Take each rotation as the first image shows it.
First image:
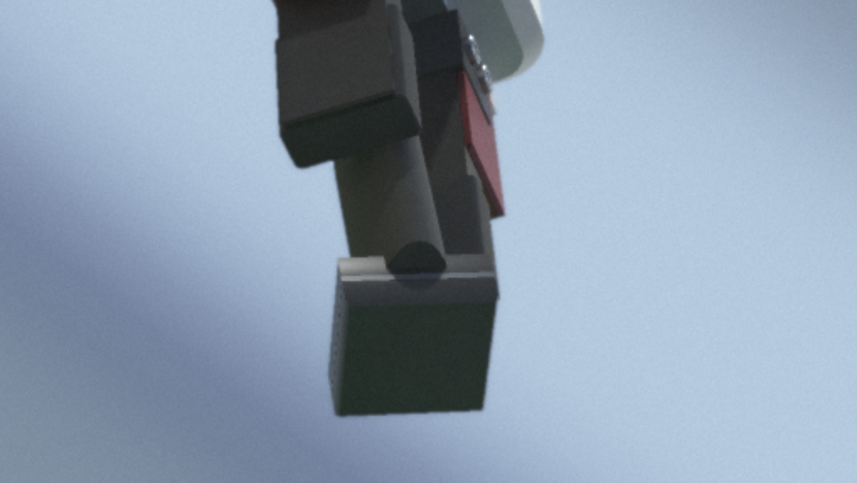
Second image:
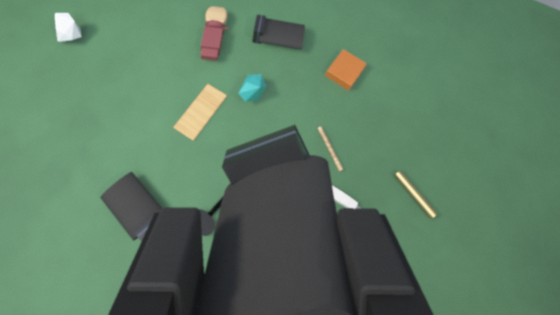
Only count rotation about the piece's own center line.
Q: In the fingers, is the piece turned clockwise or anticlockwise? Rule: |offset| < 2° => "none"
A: Clockwise
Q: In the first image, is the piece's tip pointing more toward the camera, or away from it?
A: Toward
